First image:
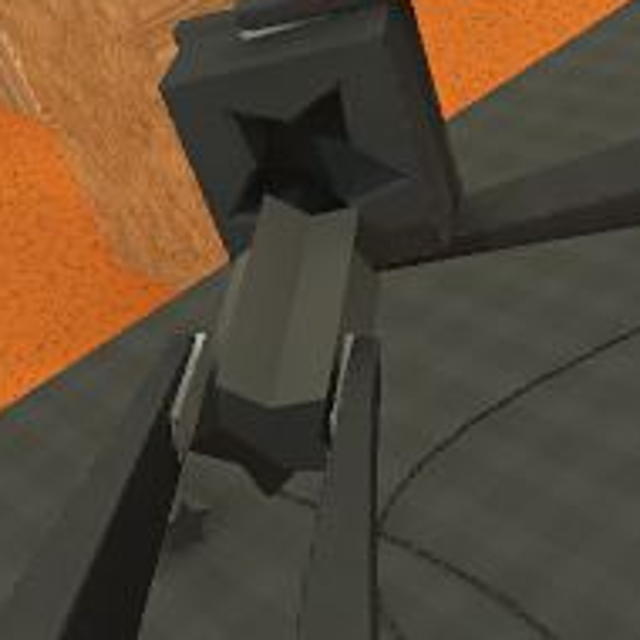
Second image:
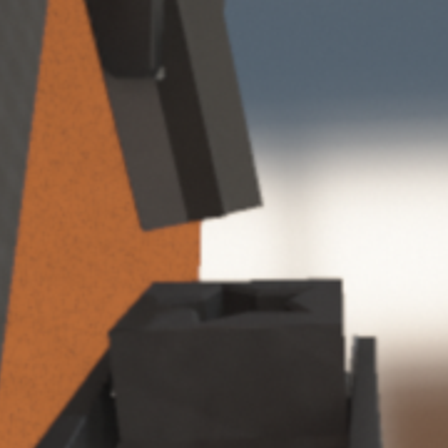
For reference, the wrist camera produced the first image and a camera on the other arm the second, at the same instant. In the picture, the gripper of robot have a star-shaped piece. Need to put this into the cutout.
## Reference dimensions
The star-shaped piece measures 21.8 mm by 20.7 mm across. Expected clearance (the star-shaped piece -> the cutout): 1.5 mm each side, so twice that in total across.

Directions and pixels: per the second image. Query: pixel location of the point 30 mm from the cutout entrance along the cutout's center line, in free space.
(225, 116)
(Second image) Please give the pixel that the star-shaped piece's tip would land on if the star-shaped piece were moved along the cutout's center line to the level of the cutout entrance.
(203, 301)
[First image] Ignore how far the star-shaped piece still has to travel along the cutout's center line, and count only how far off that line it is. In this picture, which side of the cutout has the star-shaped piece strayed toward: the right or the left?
It has strayed toward the right.
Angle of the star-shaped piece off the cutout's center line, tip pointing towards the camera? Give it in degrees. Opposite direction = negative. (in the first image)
10
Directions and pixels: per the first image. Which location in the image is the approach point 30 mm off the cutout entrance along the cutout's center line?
(282, 271)
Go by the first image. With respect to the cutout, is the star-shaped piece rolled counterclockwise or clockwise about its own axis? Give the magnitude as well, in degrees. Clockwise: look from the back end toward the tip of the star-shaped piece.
22° clockwise
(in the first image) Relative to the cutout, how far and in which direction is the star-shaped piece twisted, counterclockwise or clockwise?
It's twisted 22° clockwise.
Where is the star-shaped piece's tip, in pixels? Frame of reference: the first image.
(310, 250)
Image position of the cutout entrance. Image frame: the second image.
(238, 300)
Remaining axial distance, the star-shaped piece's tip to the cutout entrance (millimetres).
13.8 mm
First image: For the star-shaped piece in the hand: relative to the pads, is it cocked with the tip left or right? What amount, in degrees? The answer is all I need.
2° right
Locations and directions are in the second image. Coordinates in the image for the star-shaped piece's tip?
(197, 219)
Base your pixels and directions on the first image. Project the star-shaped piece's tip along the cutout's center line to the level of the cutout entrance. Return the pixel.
(320, 207)
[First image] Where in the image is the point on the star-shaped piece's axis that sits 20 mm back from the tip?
(290, 342)
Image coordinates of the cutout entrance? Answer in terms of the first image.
(308, 173)
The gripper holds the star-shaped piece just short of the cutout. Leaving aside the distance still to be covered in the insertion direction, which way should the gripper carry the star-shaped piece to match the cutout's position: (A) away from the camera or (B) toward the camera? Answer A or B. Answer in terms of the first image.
B
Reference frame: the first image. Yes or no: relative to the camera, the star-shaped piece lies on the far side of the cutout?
Yes
